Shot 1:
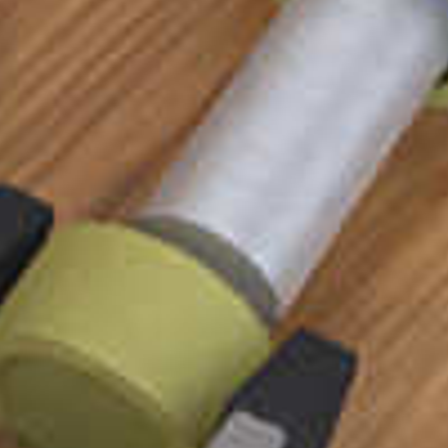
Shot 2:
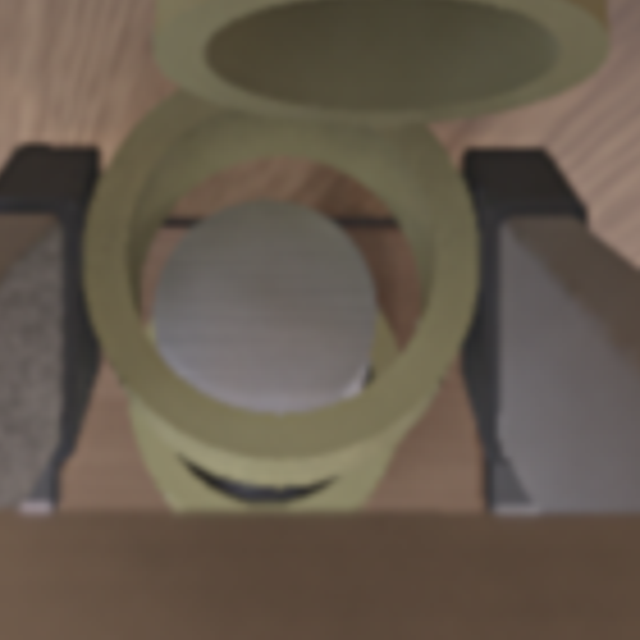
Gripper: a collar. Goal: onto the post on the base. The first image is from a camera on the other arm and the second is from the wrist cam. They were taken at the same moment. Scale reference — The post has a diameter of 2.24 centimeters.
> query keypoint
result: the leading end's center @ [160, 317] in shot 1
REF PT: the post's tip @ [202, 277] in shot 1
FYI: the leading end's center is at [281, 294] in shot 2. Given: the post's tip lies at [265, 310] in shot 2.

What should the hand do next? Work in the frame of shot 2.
It's lined up and straight, so slide it straight on.
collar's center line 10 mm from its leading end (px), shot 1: [120, 376]
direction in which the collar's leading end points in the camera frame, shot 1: [0.51, -0.77, 0.39]
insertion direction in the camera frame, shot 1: [0.51, -0.77, 0.39]
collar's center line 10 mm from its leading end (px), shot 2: [281, 270]
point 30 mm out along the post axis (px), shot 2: [262, 238]
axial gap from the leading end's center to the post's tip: 7.9 mm
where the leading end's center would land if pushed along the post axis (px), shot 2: [280, 310]
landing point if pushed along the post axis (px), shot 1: [191, 271]

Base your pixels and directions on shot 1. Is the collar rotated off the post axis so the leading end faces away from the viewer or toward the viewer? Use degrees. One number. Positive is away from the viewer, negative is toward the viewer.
0
